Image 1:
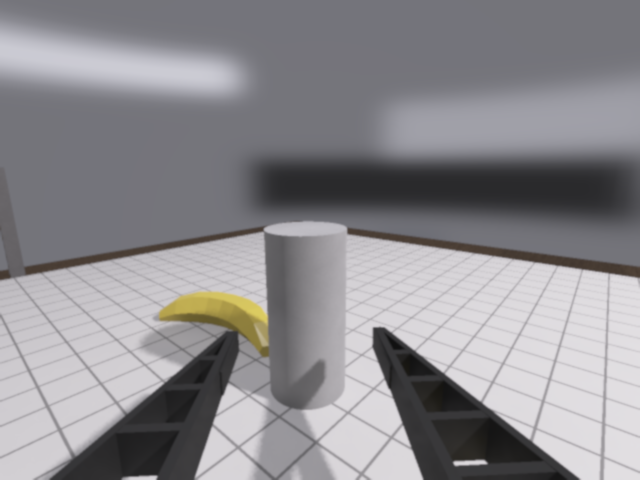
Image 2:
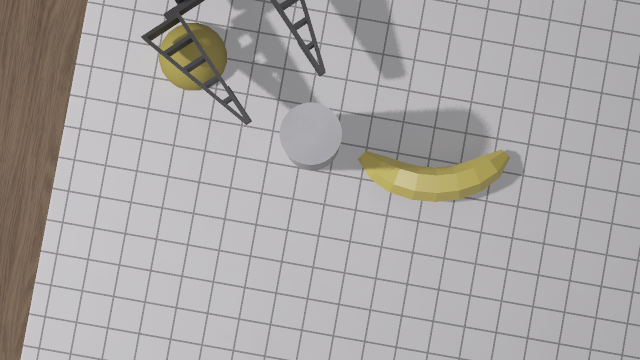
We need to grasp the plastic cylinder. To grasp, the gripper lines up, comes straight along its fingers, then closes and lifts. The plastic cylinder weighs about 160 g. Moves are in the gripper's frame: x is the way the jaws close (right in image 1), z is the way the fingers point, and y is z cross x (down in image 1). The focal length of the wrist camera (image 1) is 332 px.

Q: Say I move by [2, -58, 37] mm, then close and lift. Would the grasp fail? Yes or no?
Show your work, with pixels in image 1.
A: Open fingertips: [249, 212] and [366, 211]
Their height above the table: 111 mm
Way in: clear.
Between the pads: nothing. They close 4 mm to the side of it.
Answer: Yes

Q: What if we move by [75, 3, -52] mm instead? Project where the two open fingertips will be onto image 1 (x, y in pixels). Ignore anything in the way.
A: [427, 417] and [608, 410]

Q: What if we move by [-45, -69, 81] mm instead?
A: [189, 190] and [286, 189]
